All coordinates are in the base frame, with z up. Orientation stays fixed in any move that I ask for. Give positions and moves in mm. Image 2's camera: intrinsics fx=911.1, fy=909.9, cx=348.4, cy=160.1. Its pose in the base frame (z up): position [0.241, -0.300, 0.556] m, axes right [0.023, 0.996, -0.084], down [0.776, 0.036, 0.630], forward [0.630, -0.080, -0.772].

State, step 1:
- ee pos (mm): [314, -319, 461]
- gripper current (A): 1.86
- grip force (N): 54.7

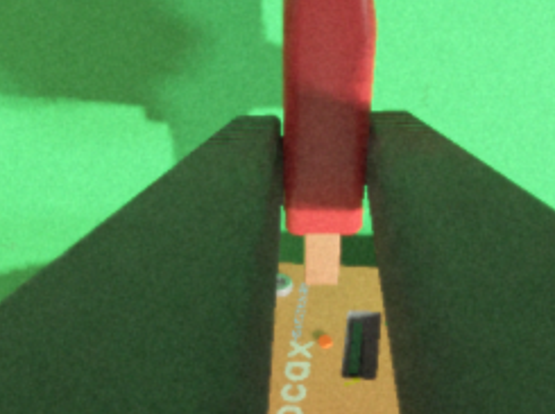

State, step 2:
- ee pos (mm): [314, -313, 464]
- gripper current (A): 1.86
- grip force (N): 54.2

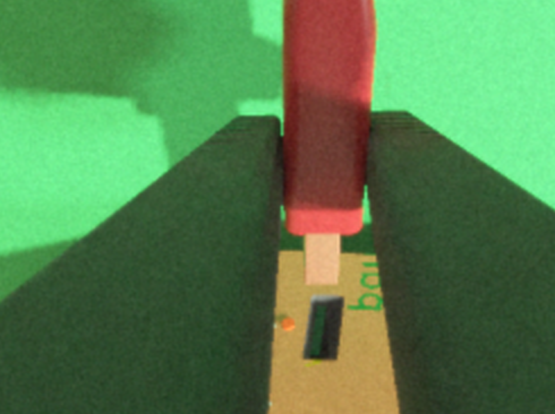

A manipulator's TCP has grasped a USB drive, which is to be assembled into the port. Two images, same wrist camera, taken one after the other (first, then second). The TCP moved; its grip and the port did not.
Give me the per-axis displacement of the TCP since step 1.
[0, 6, 3]
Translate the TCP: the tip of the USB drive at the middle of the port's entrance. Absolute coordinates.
[330, -313, 464]
